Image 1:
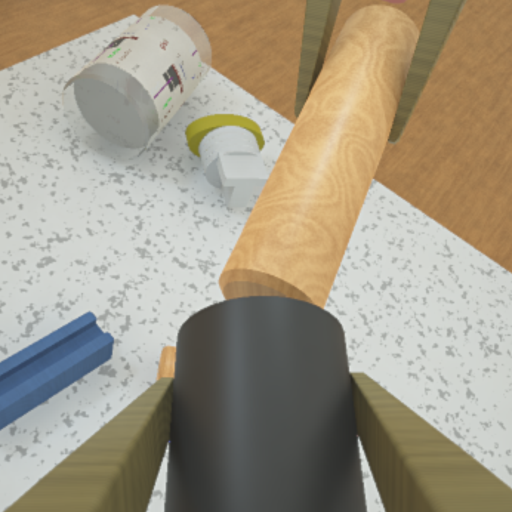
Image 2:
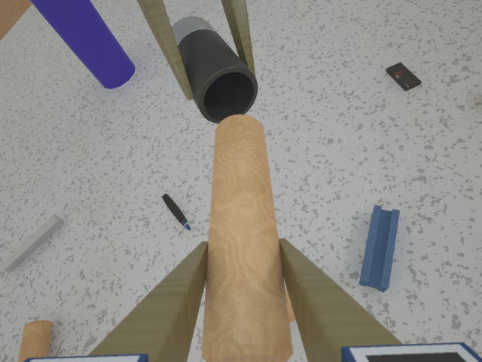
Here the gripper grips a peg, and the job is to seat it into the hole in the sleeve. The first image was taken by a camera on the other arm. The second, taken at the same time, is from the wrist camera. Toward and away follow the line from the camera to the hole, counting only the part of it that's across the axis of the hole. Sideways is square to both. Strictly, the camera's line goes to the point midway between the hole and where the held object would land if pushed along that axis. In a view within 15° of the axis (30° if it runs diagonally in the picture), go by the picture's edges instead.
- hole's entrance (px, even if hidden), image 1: (260, 340)
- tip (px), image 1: (265, 307)
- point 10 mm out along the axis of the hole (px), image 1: (259, 299)
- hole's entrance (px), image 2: (229, 97)
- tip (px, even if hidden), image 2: (239, 133)
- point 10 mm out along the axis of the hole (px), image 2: (237, 108)
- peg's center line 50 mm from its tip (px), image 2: (242, 209)
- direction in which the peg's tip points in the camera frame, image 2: [-0.02, -0.74, 0.68]
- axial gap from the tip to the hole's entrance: 15.3 mm
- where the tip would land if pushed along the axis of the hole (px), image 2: (228, 116)
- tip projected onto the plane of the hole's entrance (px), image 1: (267, 365)
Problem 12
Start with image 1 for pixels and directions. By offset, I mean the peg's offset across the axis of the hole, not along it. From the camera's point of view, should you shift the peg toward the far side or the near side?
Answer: The near side
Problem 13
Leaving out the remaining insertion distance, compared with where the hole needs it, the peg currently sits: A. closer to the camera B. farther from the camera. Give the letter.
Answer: B
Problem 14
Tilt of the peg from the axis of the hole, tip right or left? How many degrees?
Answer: left, 23 degrees
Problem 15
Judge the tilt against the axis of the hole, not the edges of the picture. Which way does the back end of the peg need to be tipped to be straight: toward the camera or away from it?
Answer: The back end needs to be tipped away from the camera.
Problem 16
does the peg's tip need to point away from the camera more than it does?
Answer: no
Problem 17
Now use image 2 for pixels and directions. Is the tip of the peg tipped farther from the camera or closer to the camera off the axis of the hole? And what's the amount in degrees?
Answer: farther, 15 degrees
